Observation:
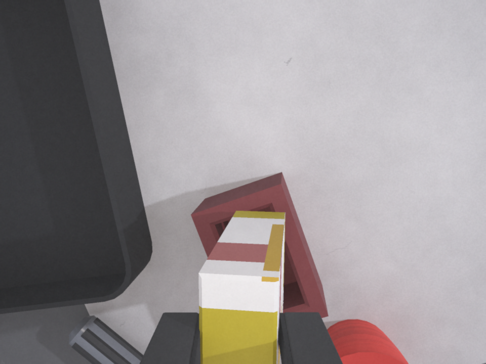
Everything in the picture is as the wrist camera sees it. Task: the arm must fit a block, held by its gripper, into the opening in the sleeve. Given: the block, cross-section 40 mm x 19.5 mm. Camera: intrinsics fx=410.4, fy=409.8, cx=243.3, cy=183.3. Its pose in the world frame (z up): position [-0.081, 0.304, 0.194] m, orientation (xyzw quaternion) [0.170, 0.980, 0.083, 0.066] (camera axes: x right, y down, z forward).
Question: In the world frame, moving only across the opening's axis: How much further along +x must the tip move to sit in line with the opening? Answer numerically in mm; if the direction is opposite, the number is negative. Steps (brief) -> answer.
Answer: Move right ≈ 0.4 mm, along [-0.87, 0.48, 0.00]
Move to the far side ≈ 4.9 mm, along [0.48, 0.87, 0.00]
x: 0.4 × -0.87 + 4.9 × 0.48 = 2.0 mm
Answer: 2.0

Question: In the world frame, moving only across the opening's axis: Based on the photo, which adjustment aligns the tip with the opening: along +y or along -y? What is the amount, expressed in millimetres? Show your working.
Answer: Move right ≈ 0.4 mm, along [-0.87, 0.48, 0.00]
Move to the far side ≈ 4.9 mm, along [0.48, 0.87, 0.00]
y: 0.4 × 0.48 + 4.9 × 0.87 = 4.5 mm
Answer: +y, 4.5 mm

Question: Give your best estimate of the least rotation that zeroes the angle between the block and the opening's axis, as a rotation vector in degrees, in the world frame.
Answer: [-1, -1, 0]

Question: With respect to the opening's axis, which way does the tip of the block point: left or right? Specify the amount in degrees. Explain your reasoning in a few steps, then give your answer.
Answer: Tip at (260, 258)
50 mm back along its center line: (245, 318)
If it were straight, that would be at (249, 321)
The difference has a component of 3.9 px left
At about 3.48 px/mm, that's 3.9 / 3.48 = 1.1 mm
Its back end leans asin(1.1 / 50) = 1° that way, so its tip points right
Answer: right, 1 degree

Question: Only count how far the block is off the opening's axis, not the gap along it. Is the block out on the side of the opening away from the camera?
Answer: No

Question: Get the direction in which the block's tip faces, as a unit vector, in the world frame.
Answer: [-0.01, 0.02, -1.00]

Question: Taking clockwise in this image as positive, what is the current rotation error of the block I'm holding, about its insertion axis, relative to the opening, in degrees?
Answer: +21°

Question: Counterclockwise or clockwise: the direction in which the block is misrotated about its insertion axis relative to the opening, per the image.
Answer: clockwise

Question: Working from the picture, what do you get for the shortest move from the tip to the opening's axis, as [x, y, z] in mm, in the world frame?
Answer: [2.0, 4.5, 0.0]

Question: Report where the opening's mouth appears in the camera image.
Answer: (260, 265)

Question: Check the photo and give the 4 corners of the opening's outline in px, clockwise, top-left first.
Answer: (214, 225), (269, 207), (305, 305), (251, 320)

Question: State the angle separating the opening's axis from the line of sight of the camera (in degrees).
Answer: 22 degrees

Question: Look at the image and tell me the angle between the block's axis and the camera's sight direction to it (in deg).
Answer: 21 degrees

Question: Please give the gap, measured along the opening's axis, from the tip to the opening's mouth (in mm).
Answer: 4.7 mm

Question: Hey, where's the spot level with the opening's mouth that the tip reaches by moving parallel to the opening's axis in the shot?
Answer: (260, 254)
